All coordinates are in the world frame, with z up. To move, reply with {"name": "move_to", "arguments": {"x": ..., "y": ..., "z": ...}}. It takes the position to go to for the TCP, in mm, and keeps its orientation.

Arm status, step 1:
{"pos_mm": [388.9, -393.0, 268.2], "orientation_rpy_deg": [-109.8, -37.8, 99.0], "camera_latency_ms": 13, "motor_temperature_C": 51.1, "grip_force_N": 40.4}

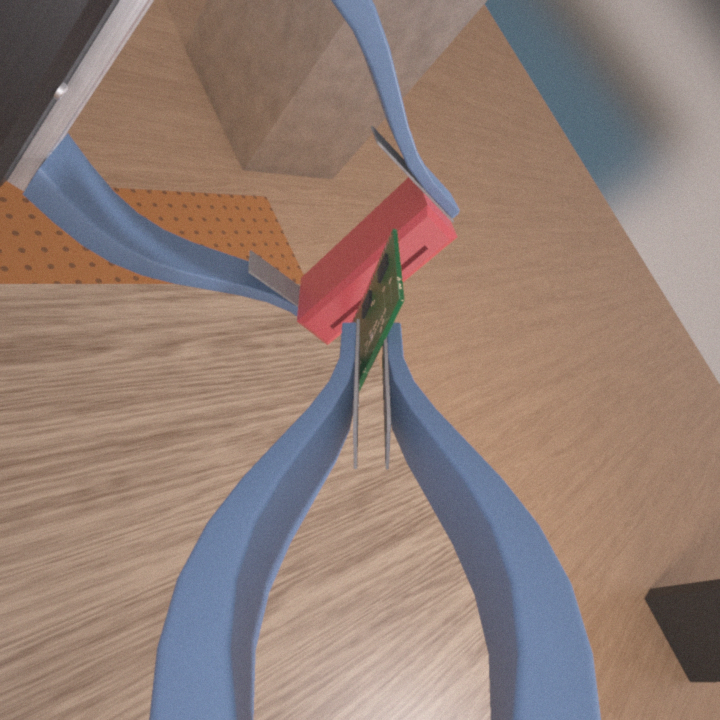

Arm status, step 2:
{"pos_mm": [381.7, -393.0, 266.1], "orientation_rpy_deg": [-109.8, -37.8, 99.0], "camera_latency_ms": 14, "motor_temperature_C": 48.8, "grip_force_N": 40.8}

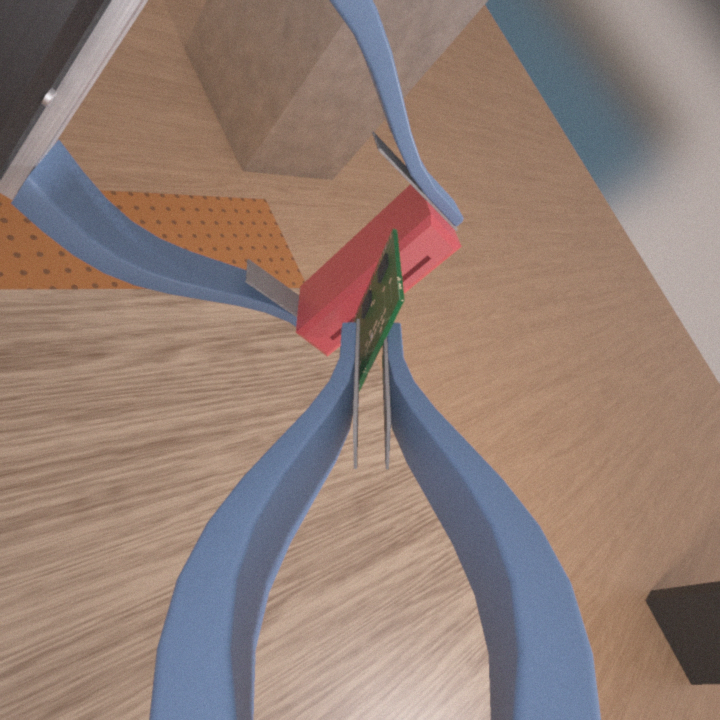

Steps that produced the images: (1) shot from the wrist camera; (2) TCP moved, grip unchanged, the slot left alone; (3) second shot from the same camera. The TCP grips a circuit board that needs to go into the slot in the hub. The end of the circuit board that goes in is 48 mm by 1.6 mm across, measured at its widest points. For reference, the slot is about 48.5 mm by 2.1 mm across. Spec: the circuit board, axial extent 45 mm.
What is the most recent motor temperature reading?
48.8 C
